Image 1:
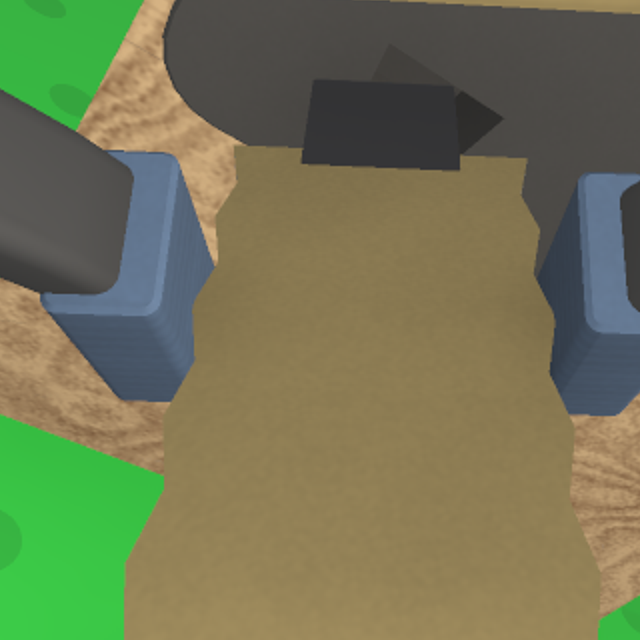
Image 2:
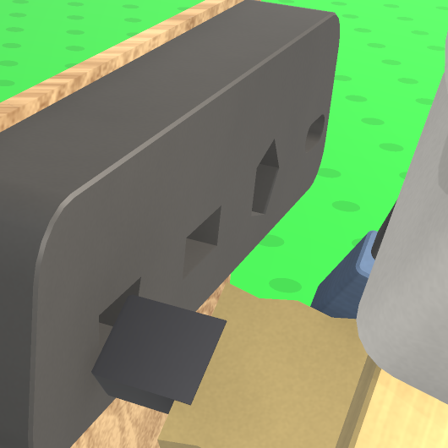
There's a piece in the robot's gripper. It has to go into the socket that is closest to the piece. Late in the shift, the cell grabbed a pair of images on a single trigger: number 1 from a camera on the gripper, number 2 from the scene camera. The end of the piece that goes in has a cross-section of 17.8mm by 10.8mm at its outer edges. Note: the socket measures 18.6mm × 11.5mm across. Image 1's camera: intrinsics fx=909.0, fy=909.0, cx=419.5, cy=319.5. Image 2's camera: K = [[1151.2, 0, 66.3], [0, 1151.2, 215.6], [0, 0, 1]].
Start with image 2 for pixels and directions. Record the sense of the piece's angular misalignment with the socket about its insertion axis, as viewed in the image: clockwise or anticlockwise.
anticlockwise
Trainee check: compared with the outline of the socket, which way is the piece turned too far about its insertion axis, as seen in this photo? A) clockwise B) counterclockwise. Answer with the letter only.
B
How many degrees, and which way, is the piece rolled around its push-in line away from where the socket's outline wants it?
32° counterclockwise.
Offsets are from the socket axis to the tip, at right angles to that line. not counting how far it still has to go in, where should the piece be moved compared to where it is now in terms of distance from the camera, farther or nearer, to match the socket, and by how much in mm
farther, 2.4 mm
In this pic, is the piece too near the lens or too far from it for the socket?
Too near
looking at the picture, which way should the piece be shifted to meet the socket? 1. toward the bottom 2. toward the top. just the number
2
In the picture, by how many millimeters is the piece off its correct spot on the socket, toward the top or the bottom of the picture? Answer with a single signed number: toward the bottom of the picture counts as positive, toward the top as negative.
+4.8 mm
